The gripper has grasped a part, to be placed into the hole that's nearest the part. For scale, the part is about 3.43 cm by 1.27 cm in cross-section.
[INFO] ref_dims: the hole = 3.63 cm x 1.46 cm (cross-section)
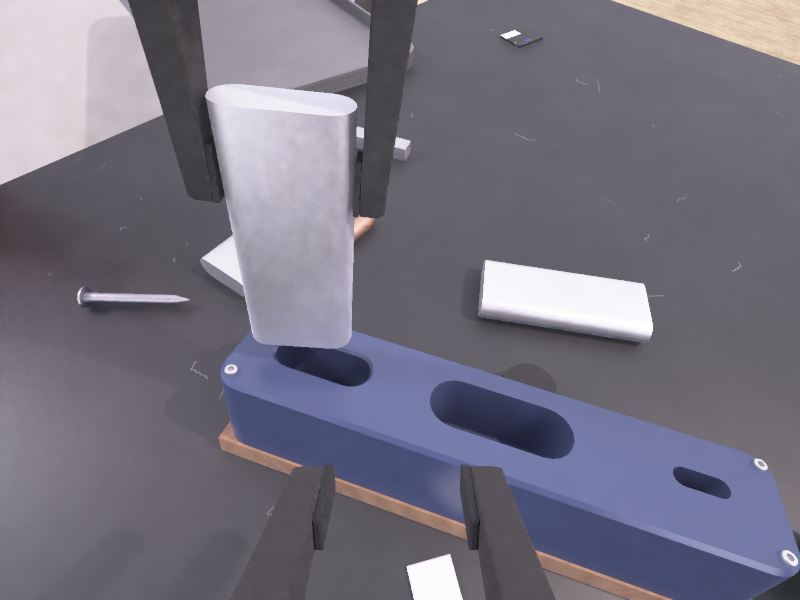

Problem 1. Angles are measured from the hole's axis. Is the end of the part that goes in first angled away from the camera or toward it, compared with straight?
away
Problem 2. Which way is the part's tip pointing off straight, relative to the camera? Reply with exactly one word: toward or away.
away
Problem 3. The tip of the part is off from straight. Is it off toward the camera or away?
away
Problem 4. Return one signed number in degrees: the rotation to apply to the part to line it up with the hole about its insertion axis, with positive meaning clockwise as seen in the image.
17
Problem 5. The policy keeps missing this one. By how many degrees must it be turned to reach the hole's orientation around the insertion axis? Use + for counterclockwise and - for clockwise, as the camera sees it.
-17°
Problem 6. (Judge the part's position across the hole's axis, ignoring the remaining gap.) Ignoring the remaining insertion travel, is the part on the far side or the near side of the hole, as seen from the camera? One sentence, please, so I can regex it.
It is on the far side.
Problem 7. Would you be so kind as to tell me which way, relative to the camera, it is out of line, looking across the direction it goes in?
Away from the camera
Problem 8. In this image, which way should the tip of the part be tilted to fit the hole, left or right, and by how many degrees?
Left, 2 degrees
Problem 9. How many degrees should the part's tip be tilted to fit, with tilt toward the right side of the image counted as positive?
-2°
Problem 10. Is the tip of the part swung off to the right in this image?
Yes.
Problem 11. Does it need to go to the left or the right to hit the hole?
right
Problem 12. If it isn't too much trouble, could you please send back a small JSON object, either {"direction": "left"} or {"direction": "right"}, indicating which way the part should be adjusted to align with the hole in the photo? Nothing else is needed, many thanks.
{"direction": "right"}
